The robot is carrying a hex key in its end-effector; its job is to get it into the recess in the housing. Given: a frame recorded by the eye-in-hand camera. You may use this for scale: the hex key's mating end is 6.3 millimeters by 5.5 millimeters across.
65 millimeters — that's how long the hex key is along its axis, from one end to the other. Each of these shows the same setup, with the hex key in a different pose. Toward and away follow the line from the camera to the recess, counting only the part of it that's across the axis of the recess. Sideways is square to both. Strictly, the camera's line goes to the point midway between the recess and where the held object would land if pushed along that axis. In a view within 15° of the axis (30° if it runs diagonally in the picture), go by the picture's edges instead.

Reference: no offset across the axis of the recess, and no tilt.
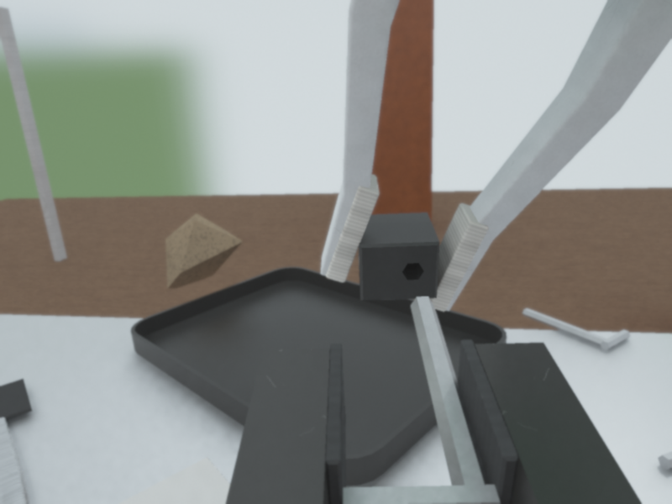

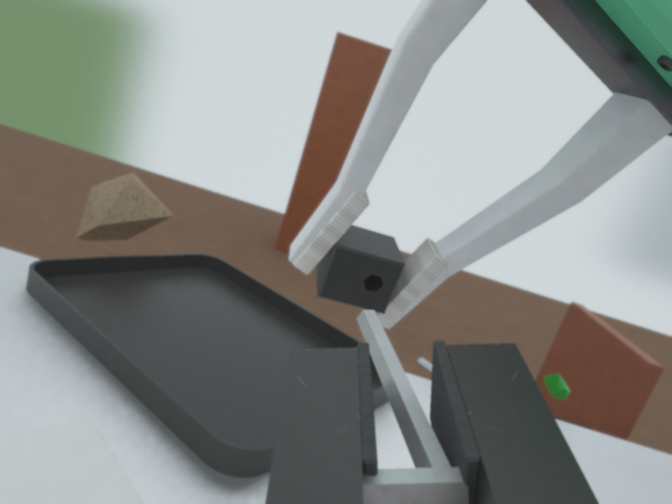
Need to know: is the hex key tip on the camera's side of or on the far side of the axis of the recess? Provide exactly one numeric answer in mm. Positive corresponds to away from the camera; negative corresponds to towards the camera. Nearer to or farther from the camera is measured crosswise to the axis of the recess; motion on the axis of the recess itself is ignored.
-4.5
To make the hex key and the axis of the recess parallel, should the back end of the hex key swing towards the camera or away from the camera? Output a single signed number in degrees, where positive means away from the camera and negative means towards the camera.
+3
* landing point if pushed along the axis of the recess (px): x=358, y=274

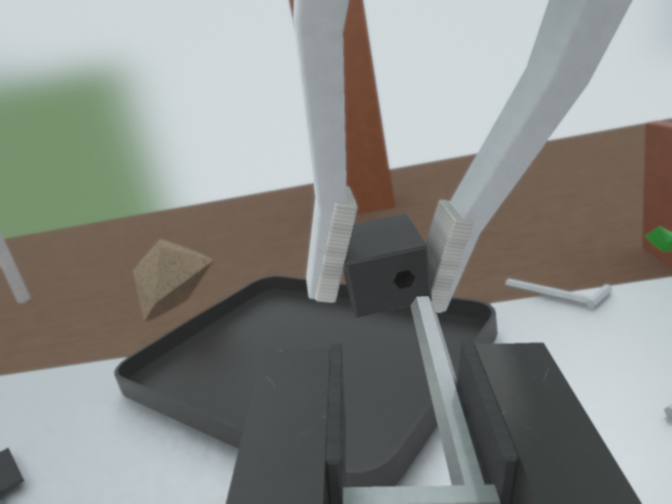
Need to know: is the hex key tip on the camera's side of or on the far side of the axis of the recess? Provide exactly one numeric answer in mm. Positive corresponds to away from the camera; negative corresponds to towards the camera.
+1.2
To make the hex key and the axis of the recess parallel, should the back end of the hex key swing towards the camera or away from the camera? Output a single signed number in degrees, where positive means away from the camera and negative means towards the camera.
+4
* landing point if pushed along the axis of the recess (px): x=409, y=280

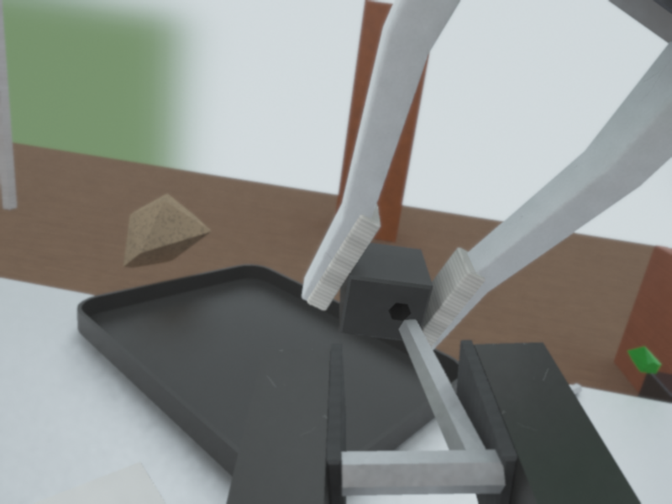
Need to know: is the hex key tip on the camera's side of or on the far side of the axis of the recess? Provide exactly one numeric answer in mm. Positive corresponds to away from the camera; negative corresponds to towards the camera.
+1.1
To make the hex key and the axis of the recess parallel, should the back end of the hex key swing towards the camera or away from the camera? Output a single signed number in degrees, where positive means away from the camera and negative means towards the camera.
+13
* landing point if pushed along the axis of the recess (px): x=406, y=313

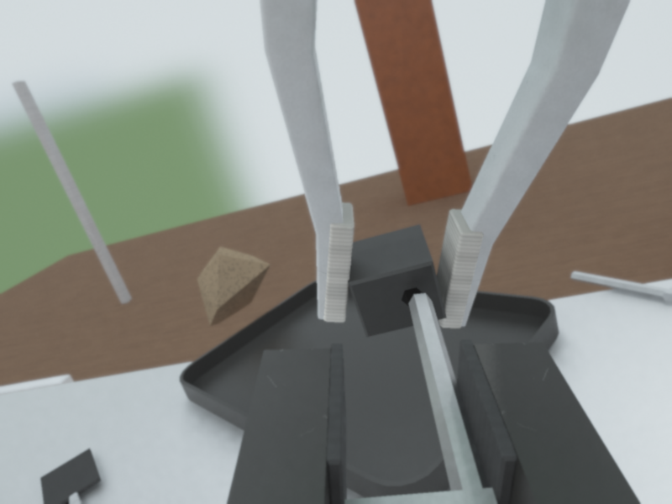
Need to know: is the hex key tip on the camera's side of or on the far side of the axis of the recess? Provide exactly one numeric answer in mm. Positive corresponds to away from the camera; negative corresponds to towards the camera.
-1.4
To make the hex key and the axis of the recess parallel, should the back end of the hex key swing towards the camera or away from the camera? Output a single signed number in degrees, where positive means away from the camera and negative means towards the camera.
0
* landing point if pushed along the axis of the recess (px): x=417, y=291
